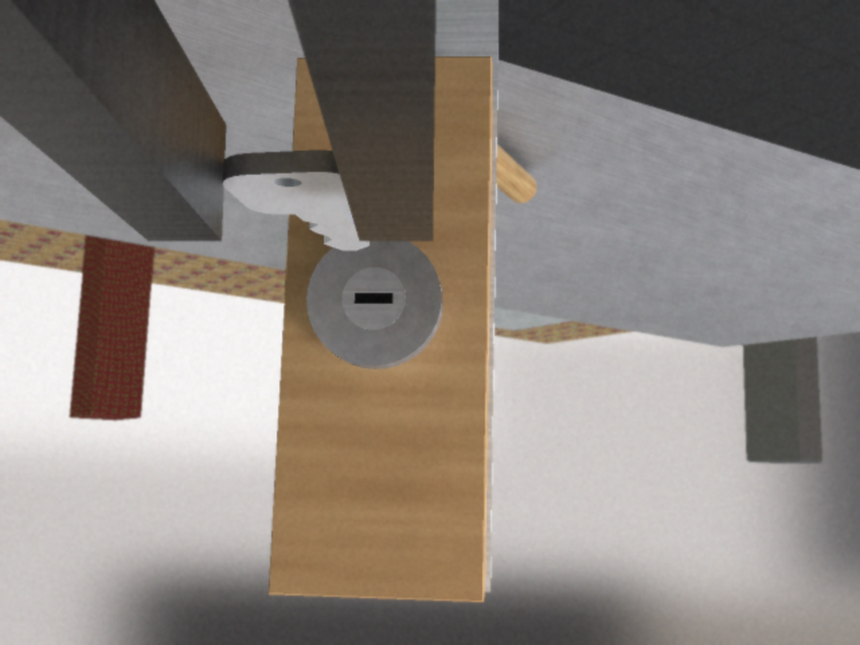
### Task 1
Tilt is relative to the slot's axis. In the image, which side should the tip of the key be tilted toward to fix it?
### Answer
Left

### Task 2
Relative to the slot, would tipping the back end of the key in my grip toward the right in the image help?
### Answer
Yes

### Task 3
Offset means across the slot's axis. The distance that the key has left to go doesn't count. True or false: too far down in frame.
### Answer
False

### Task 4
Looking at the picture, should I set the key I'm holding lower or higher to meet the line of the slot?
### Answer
lower

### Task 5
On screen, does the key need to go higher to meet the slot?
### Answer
No
